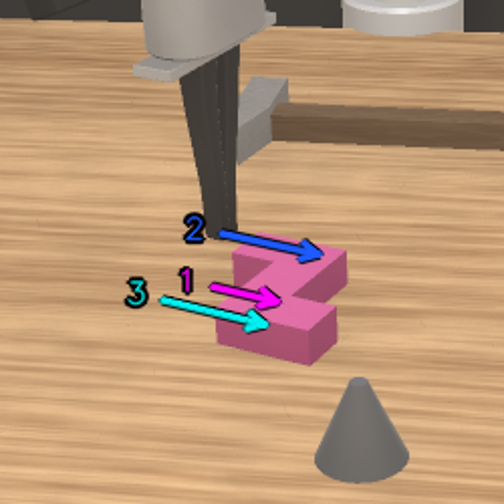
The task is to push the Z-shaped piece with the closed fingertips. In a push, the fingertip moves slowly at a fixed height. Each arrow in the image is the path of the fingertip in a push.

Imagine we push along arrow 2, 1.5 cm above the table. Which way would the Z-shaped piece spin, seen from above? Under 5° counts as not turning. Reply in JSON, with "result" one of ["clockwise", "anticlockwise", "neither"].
{"result": "clockwise"}
